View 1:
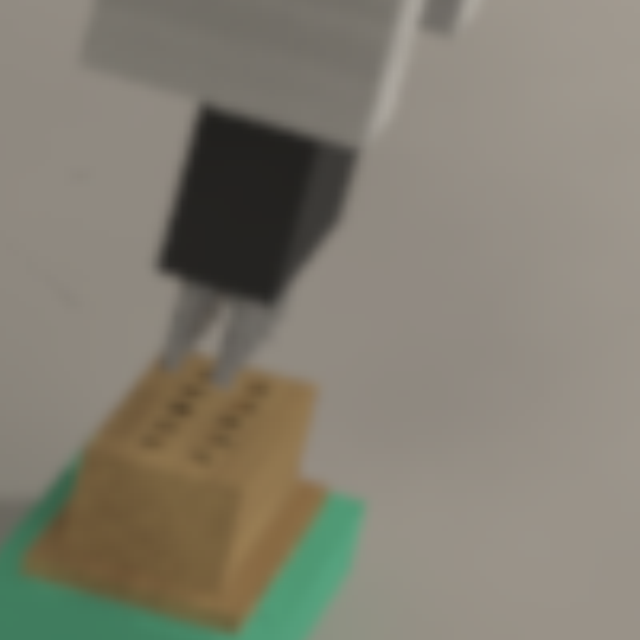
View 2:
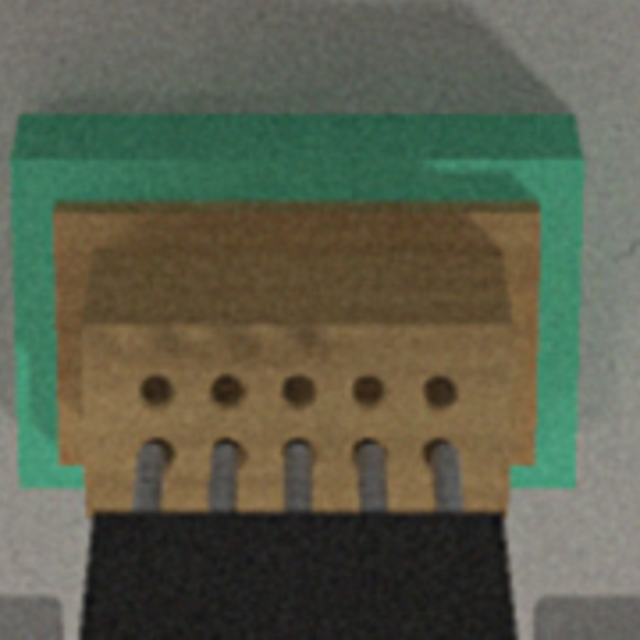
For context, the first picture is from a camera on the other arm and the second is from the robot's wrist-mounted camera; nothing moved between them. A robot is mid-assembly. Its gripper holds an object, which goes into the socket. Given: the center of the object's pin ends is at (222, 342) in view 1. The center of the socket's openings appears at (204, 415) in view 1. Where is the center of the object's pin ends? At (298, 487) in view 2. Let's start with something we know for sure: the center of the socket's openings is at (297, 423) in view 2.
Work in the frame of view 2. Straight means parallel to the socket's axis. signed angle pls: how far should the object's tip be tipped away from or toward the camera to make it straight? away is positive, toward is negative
+3°

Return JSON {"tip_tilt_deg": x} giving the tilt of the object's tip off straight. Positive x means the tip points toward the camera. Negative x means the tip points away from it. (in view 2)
{"tip_tilt_deg": 3}
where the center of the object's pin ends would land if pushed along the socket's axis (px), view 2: (298, 425)
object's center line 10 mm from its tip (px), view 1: (260, 205)
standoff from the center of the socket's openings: 5 mm
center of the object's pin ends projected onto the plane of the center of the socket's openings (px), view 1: (205, 415)
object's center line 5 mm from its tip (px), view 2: (298, 554)
